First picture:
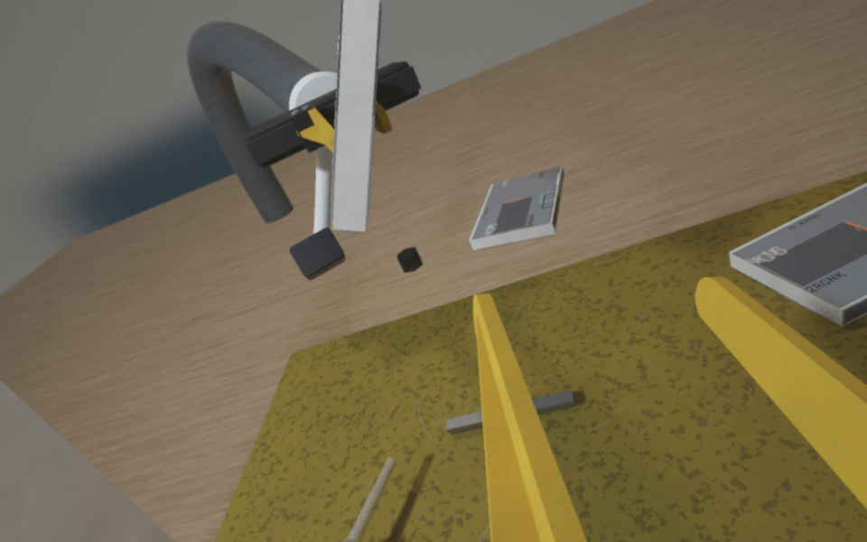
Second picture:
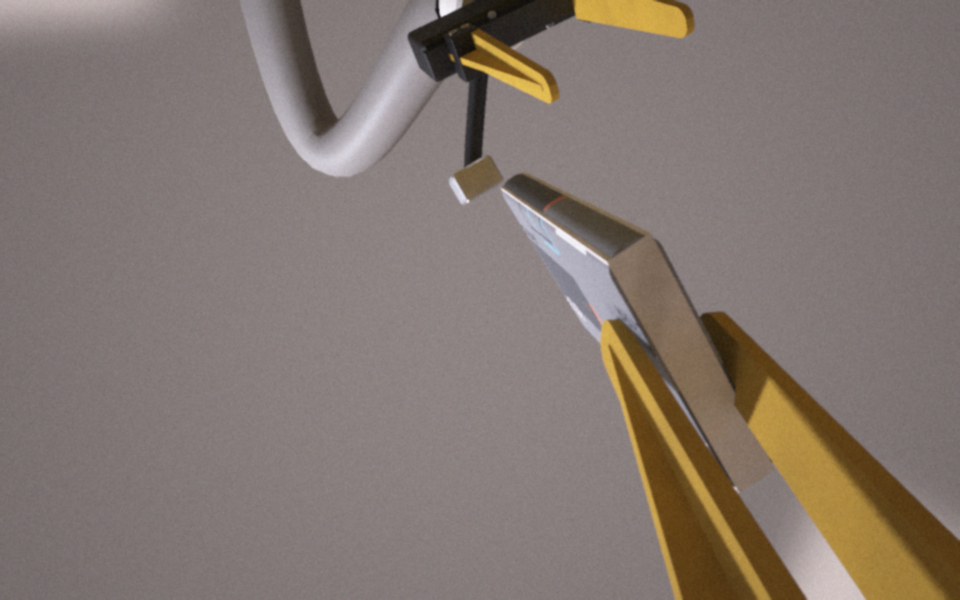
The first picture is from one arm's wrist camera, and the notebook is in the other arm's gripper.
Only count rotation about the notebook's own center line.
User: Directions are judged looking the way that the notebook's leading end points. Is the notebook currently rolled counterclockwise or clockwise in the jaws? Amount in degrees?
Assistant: Counterclockwise, 30 degrees

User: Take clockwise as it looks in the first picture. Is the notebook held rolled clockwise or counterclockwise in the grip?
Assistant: Clockwise

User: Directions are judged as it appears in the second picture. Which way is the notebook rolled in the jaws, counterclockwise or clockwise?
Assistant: Counterclockwise
